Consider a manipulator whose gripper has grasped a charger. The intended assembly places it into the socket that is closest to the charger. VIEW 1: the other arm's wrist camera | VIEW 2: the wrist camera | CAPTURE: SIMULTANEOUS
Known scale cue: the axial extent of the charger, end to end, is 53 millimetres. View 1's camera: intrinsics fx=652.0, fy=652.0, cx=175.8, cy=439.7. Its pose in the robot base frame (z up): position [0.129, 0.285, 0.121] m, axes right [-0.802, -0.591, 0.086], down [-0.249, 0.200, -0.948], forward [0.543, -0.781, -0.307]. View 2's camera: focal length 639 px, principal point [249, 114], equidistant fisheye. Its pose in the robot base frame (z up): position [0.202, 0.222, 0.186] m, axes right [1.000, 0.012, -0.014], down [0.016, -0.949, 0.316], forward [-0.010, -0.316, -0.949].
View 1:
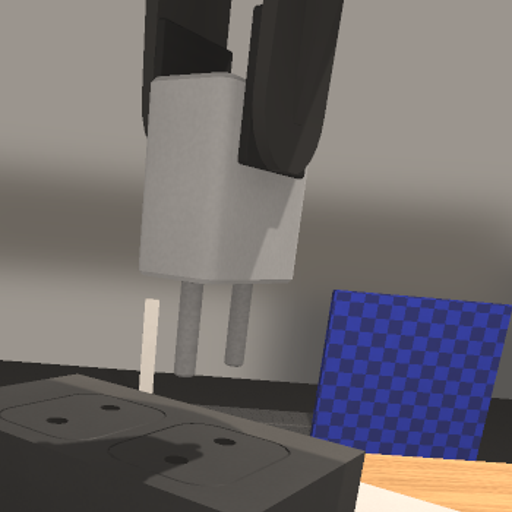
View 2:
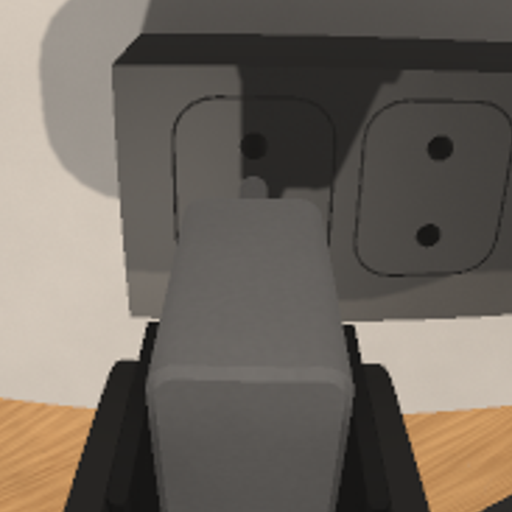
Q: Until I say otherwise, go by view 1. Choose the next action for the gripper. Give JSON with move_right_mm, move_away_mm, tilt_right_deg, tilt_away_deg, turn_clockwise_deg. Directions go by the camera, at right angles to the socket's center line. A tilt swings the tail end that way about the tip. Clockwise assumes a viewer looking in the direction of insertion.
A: {"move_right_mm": 0.0, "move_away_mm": 0.0, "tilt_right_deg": 0, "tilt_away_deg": 0, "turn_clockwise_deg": 0}

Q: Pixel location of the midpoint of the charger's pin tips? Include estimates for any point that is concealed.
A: [210, 370]

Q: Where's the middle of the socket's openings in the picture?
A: [201, 450]

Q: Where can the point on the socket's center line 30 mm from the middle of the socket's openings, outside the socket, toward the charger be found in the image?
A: [215, 313]

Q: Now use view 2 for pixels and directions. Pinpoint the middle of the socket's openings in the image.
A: [253, 192]

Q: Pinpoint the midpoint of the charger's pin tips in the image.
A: [252, 239]

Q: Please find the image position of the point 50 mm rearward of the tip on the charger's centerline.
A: [248, 479]

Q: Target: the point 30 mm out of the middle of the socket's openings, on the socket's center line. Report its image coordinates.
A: [251, 278]

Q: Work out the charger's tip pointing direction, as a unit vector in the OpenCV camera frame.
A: [0.01, -0.32, 0.95]

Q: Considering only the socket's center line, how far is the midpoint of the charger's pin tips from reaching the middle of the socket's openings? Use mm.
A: 18.1 mm

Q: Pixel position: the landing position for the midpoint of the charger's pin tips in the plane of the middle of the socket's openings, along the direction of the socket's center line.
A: [253, 192]

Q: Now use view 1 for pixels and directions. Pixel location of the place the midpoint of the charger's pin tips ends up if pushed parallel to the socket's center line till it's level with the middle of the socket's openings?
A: [201, 450]
